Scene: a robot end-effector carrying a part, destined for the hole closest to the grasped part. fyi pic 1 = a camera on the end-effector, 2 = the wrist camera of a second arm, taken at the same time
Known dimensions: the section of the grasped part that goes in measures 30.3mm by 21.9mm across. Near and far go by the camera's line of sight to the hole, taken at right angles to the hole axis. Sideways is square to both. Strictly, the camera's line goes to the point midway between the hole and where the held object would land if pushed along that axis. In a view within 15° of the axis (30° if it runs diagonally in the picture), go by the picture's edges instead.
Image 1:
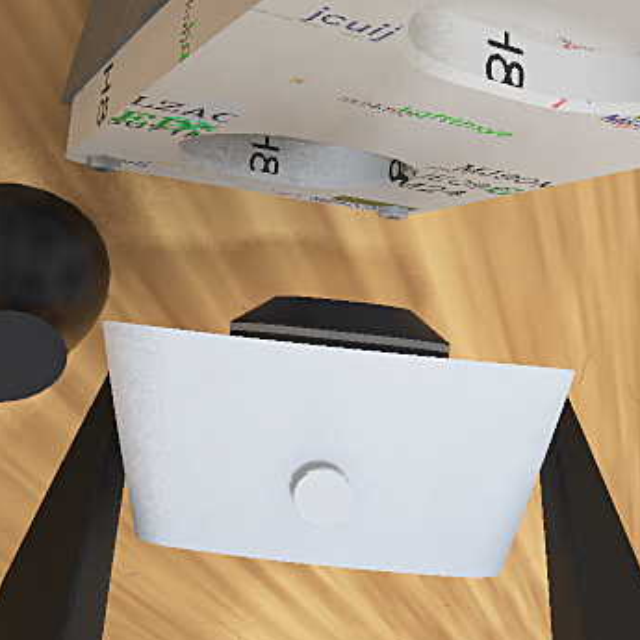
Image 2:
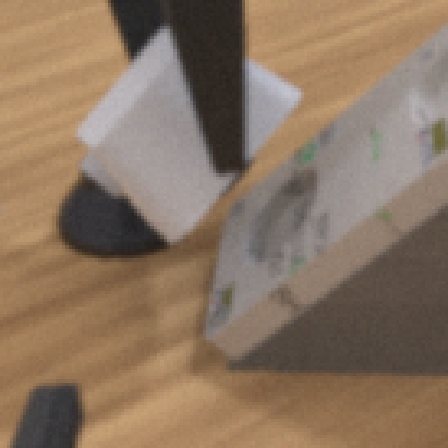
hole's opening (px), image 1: [295, 164]
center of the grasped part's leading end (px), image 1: [343, 304]
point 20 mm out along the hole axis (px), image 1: [284, 306]
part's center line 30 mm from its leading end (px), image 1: [321, 519]
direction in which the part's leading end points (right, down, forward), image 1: [0.10, -0.98, 0.16]
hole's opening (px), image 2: [279, 214]
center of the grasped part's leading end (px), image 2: [232, 173]
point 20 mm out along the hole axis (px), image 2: [223, 164]
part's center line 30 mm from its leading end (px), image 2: [140, 91]
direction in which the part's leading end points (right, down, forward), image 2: [0.72, 0.61, 0.33]
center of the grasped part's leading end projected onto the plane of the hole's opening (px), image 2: [287, 222]
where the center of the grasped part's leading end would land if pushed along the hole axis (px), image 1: [352, 169]

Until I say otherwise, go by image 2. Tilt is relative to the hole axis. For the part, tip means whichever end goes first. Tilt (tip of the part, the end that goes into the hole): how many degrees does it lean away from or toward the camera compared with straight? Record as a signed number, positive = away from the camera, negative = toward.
-2.3°

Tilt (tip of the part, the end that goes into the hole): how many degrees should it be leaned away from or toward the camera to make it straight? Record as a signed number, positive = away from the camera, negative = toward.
2.3°

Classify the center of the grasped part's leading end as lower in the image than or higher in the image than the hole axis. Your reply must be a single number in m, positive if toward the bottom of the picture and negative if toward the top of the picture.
0.0002

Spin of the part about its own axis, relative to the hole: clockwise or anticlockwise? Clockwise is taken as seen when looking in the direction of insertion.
anticlockwise

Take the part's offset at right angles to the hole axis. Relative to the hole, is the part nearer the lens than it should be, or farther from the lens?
Nearer

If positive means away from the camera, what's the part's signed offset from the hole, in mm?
-8.1 mm

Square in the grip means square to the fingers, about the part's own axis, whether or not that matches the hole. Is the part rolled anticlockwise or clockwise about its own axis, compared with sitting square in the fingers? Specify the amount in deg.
0.0°

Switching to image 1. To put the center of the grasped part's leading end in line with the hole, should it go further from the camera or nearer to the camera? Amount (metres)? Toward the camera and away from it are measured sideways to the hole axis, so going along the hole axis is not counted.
nearer, 0.0005 m
